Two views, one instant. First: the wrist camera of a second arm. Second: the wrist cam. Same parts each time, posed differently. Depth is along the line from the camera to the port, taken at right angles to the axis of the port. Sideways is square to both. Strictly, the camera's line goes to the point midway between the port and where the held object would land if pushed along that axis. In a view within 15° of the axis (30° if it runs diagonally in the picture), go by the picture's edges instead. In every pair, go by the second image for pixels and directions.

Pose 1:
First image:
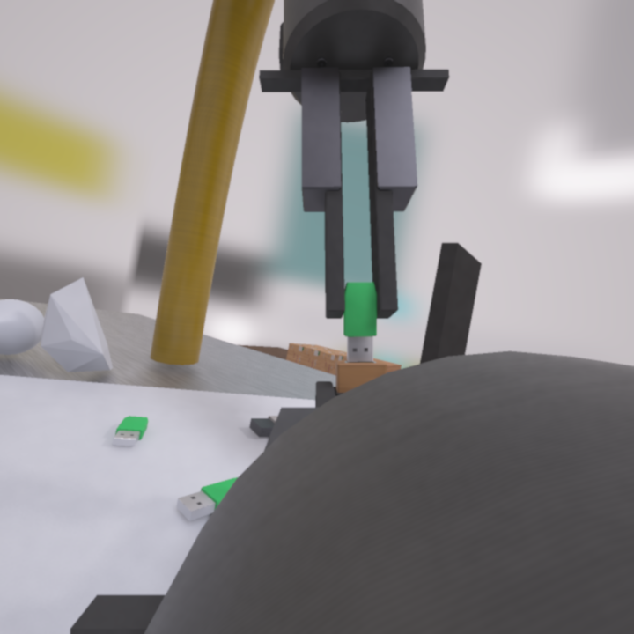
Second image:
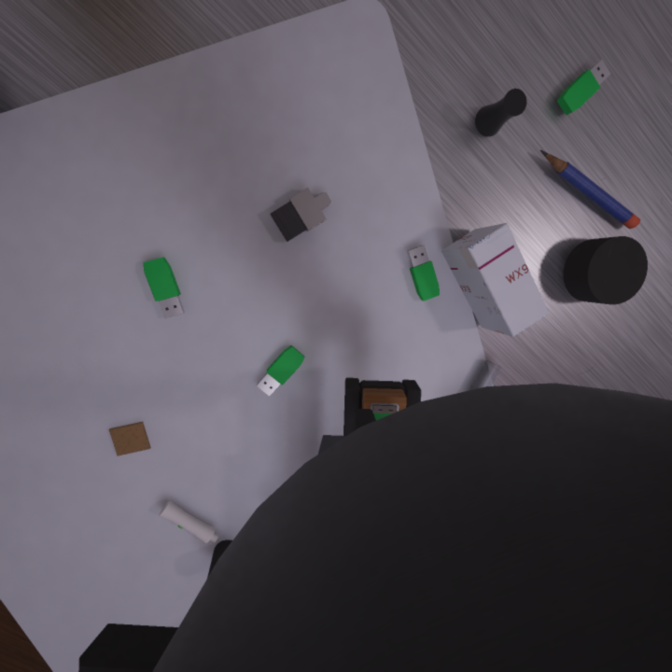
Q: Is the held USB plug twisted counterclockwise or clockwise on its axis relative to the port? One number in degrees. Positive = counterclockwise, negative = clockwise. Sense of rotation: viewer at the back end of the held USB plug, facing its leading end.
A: 0
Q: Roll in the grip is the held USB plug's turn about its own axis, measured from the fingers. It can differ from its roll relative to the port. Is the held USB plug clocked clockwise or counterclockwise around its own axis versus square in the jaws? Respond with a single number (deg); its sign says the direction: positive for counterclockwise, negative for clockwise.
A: 0
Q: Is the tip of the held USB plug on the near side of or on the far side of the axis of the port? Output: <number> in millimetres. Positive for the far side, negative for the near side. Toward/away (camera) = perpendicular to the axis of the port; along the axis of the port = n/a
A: -0.2
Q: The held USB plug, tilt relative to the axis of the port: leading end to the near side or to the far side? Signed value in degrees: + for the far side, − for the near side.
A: -2
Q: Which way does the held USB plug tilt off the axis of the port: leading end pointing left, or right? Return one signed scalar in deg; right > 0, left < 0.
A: +1
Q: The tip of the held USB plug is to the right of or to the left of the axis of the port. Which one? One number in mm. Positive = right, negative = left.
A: -0.1

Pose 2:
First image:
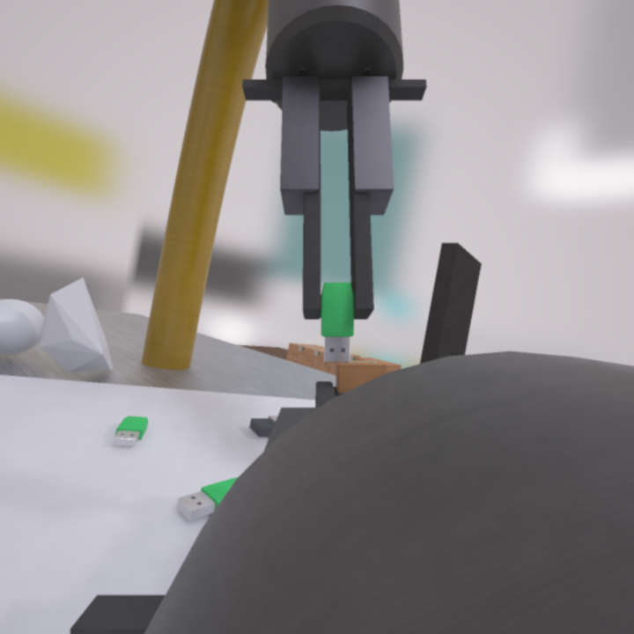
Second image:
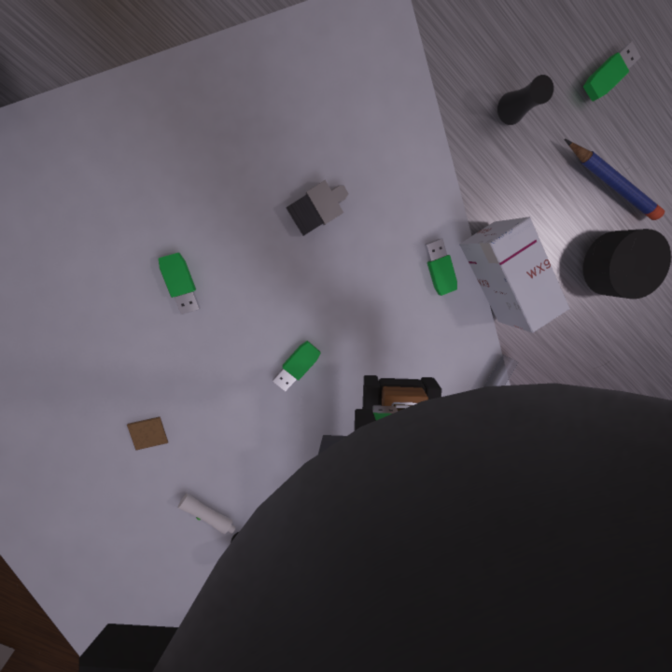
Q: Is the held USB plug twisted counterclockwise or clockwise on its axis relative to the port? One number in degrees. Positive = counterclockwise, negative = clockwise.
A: 0
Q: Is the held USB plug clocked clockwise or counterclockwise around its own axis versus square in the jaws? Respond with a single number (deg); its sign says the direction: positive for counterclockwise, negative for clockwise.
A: 0
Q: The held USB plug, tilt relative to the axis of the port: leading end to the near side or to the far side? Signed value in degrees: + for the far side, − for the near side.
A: 0
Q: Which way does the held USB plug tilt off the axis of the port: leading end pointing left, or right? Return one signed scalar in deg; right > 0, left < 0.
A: 0
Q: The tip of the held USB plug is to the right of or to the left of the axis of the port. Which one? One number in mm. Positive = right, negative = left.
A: -10.6

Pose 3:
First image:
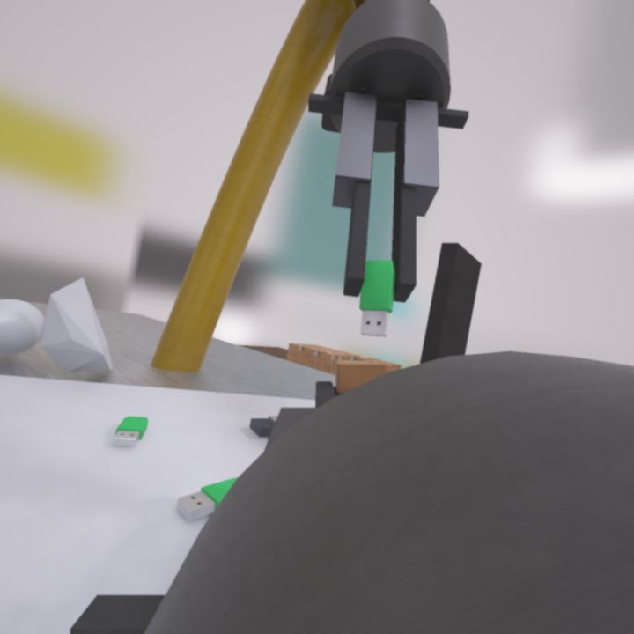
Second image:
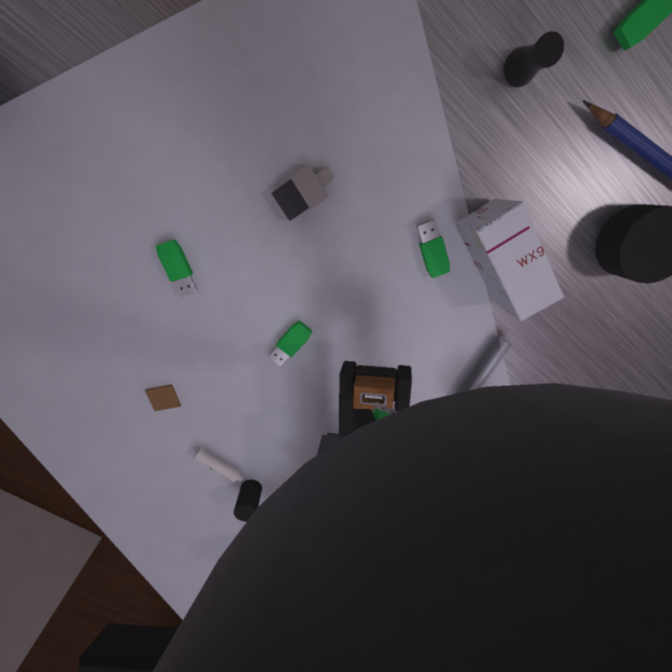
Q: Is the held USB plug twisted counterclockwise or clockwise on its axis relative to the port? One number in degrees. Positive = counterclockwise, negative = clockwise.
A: -22
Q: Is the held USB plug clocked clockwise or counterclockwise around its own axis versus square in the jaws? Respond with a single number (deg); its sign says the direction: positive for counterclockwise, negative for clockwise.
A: -22
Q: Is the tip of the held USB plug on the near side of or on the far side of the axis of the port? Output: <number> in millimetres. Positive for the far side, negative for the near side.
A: -1.9
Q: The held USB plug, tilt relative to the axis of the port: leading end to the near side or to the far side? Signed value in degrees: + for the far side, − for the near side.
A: +10
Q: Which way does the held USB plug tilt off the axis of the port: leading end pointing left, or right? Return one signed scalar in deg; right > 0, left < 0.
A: -6
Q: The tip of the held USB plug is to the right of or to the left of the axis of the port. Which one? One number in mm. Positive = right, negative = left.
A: +6.5

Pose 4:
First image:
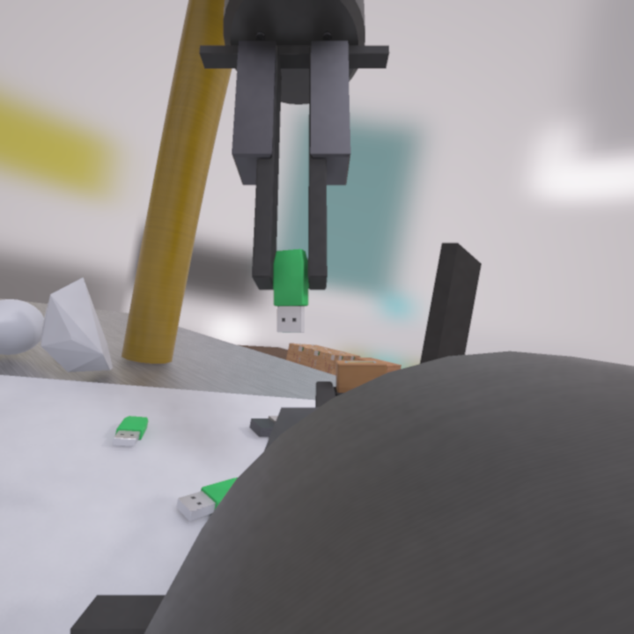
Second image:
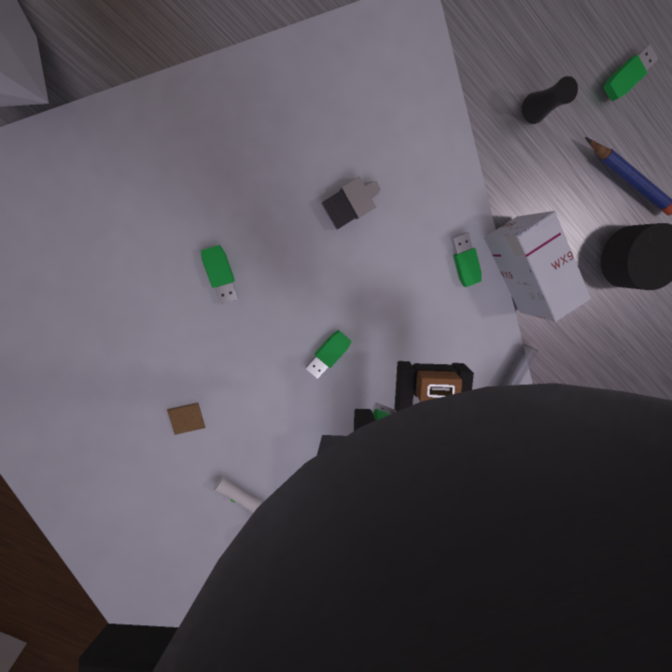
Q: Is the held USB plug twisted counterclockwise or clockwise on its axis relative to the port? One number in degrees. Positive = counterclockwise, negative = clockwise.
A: -21
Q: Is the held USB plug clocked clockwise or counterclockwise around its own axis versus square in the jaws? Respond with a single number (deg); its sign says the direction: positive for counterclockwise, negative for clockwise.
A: -21
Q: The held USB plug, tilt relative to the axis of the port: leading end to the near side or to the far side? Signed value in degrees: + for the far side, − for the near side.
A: 0
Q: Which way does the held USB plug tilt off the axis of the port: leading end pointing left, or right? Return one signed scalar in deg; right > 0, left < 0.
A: 0
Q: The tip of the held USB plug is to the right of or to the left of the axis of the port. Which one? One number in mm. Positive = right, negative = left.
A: -31.6
